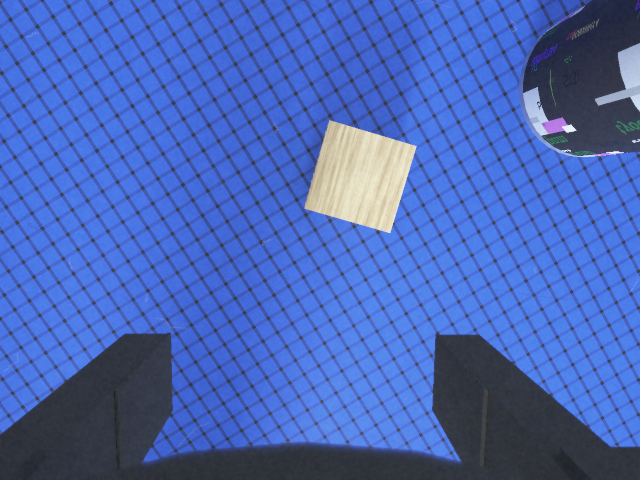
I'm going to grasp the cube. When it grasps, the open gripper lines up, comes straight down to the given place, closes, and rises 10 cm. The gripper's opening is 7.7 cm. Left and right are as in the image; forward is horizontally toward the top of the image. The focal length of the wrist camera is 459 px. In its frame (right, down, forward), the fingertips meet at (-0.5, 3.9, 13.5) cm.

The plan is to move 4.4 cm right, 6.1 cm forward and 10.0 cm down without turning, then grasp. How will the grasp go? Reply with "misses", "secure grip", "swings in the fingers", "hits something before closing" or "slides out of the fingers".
hits something before closing

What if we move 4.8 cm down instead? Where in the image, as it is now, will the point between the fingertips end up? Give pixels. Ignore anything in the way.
(304, 323)

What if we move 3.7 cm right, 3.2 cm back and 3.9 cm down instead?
(401, 410)

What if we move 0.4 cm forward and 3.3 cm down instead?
(304, 326)

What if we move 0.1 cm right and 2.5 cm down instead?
(308, 343)
